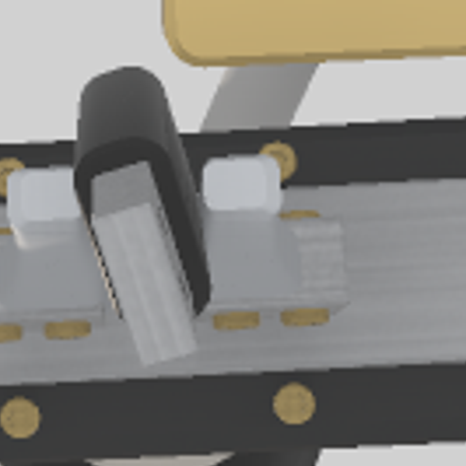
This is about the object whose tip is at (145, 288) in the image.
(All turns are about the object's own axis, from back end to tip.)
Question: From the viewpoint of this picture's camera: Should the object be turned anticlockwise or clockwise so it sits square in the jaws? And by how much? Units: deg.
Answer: 14° clockwise
